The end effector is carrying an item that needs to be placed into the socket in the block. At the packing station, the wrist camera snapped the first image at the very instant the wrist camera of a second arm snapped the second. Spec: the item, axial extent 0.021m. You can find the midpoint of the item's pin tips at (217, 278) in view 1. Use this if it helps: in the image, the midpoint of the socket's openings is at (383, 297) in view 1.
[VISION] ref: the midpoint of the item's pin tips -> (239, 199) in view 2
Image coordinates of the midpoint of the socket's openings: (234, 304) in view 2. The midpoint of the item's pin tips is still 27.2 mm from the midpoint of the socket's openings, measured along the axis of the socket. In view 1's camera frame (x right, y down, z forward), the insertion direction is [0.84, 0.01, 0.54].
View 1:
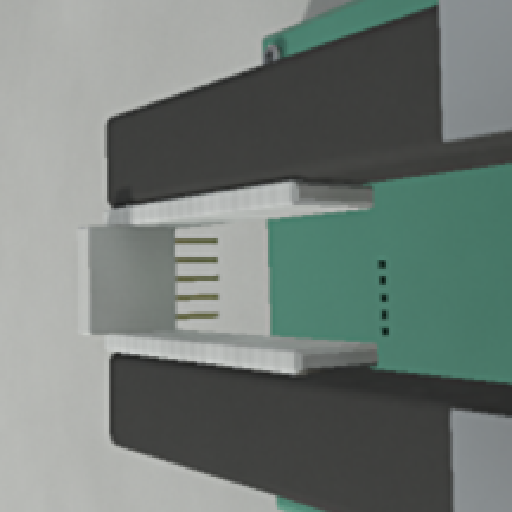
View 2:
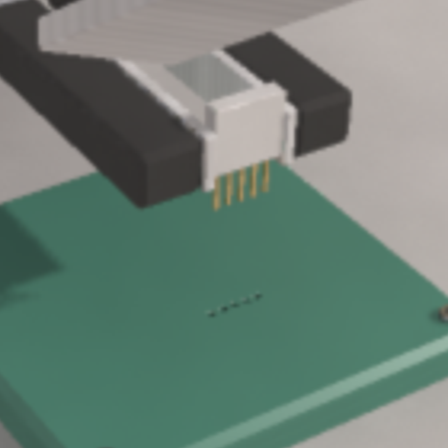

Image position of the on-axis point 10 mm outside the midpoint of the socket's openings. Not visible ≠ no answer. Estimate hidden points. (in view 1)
(333, 299)
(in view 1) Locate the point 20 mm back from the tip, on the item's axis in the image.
(86, 280)
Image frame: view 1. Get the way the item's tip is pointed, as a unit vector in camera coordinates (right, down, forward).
[0.84, 0.01, 0.54]
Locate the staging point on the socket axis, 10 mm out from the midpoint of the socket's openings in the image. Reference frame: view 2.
(236, 261)
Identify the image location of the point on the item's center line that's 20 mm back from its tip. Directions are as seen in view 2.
(245, 98)
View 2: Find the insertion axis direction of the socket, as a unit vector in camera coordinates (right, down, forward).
[-0.03, 0.77, 0.63]
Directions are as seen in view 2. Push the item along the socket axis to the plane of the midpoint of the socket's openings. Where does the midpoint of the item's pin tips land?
(233, 323)
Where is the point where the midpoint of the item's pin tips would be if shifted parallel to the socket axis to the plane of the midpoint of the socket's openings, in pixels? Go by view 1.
(361, 275)
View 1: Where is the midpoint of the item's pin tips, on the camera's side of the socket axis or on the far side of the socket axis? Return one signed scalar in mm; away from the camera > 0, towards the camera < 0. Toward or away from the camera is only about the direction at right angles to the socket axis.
4.5
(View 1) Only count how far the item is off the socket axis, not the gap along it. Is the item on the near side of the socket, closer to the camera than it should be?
No
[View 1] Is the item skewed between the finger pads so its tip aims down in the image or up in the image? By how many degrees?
0°
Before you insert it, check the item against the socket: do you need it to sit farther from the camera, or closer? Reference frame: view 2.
Farther
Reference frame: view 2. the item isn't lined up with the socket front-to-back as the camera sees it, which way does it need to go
back, away from the camera
